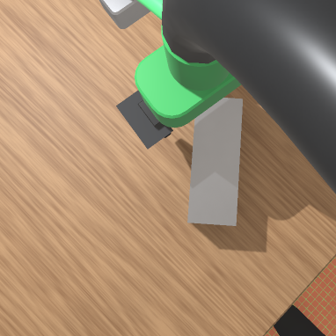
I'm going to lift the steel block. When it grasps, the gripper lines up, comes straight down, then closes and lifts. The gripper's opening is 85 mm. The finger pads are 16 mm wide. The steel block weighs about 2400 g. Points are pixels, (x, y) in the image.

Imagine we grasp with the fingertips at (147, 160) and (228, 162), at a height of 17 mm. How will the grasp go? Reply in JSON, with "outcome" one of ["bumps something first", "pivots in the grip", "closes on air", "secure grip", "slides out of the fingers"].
{"outcome": "bumps something first"}
